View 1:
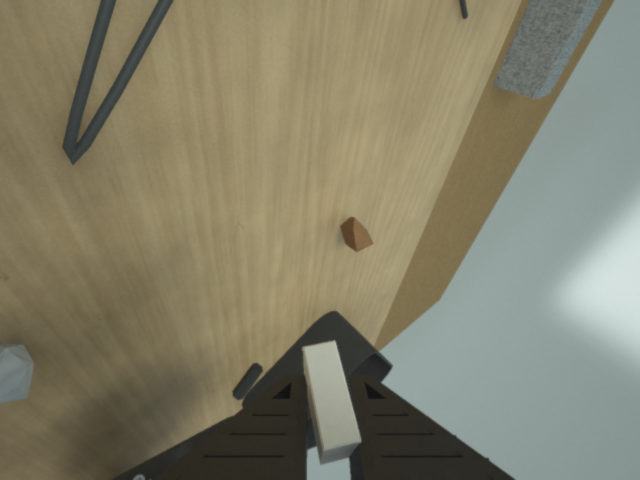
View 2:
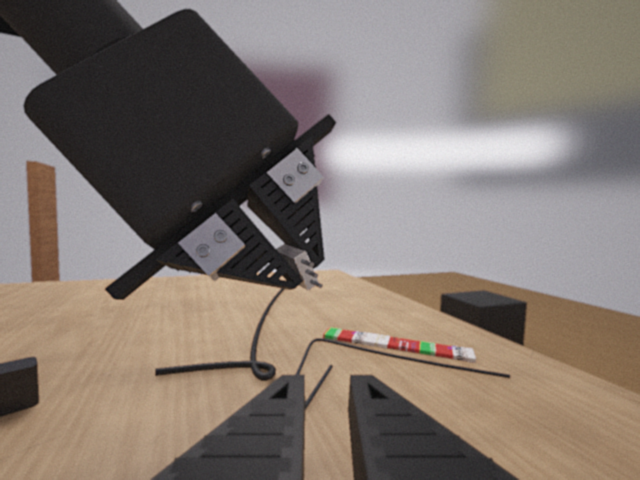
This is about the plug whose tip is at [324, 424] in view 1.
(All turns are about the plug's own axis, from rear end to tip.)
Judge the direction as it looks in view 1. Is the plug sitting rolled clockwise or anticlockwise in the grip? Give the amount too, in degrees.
anticlockwise, 11.9 degrees

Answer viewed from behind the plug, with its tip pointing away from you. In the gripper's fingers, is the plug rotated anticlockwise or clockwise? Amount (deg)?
anticlockwise, 11.9 degrees
